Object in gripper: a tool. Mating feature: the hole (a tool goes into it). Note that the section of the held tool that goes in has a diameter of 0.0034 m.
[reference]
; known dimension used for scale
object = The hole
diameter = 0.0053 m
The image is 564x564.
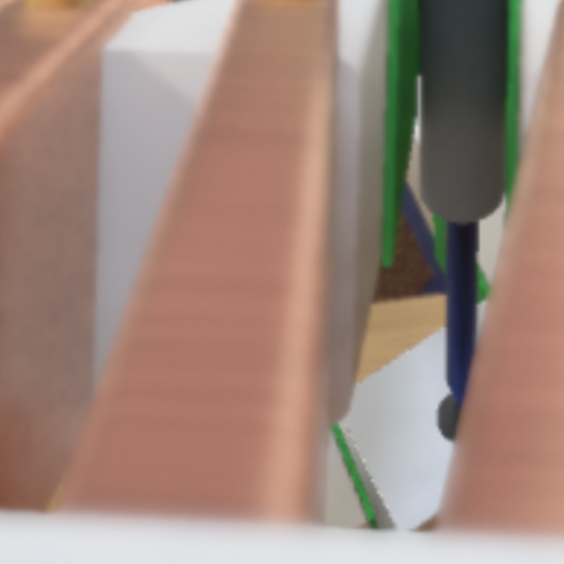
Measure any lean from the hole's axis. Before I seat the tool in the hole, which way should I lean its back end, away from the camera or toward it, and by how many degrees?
Toward the camera, by 20.9 degrees.
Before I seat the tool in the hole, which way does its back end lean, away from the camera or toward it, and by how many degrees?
Away from the camera, by 20.9 degrees.
